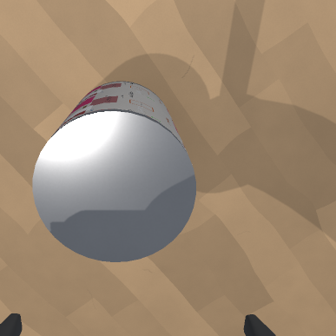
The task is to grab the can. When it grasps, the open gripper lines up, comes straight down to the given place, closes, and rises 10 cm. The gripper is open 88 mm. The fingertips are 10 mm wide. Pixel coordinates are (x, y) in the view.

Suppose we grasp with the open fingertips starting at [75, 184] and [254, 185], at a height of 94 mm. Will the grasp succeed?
No.
